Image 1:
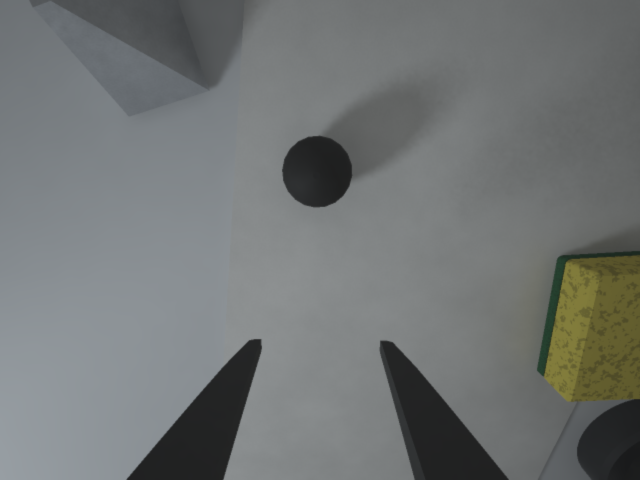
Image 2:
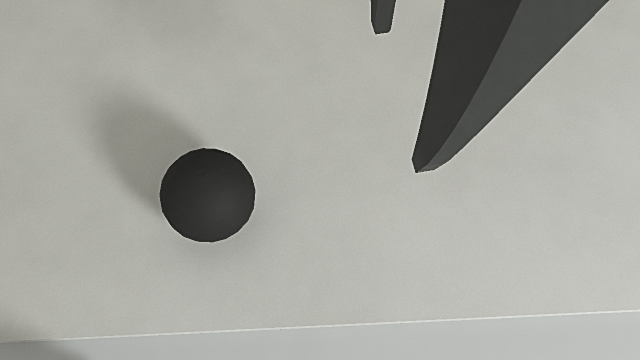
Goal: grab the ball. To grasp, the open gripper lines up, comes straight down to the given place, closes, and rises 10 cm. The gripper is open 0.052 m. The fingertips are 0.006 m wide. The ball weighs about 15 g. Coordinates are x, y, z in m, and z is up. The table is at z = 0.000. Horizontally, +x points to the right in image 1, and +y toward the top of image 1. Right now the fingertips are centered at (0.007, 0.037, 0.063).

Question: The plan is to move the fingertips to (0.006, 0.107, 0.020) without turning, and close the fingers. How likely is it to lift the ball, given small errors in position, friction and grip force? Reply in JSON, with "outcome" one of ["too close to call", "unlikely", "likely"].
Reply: {"outcome": "likely"}
